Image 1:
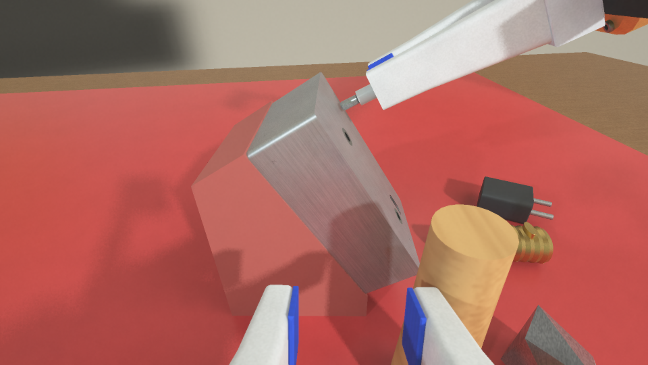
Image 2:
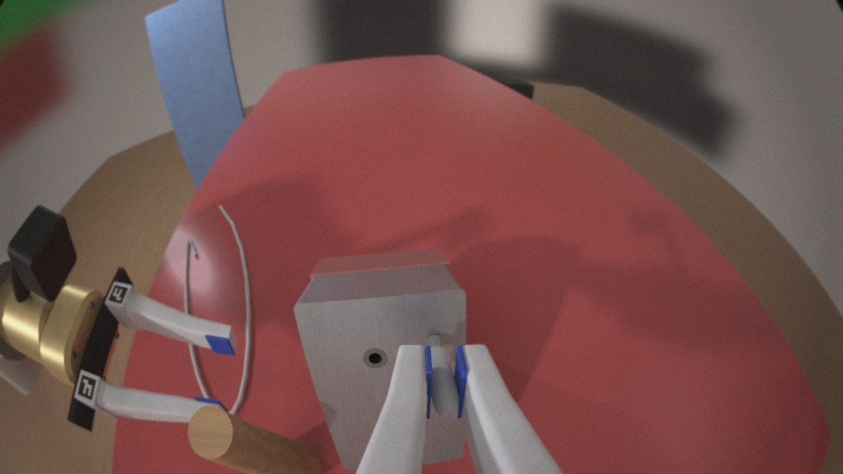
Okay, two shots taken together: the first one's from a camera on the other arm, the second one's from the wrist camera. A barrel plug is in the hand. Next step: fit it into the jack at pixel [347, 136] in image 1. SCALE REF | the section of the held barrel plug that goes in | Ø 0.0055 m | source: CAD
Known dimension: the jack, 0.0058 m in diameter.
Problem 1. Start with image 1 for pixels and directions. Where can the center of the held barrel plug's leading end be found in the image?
(341, 106)
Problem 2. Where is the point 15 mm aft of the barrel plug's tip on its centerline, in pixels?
(365, 95)
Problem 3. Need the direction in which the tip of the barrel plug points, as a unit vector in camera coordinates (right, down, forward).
[-0.87, 0.36, 0.33]
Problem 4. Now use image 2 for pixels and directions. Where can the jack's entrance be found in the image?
(375, 358)
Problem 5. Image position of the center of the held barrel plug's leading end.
(434, 339)
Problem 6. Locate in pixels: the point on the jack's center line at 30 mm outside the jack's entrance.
(374, 405)
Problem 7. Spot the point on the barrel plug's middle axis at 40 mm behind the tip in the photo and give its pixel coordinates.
(447, 409)
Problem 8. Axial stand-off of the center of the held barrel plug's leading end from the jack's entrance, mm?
1.6 mm
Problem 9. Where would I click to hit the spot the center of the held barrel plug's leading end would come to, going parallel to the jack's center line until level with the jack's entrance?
(433, 337)
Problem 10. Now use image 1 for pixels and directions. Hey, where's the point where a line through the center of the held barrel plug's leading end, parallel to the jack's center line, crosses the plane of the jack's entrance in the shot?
(339, 108)
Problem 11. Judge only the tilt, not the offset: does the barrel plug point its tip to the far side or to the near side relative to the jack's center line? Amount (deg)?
Far side, 2°
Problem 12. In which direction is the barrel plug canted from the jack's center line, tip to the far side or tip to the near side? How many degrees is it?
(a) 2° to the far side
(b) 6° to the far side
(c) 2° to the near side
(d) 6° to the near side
a
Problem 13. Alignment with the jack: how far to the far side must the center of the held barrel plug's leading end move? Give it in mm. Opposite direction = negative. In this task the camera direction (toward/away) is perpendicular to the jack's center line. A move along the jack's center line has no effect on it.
-21.6
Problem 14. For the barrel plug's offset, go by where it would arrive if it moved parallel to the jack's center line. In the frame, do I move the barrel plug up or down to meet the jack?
down
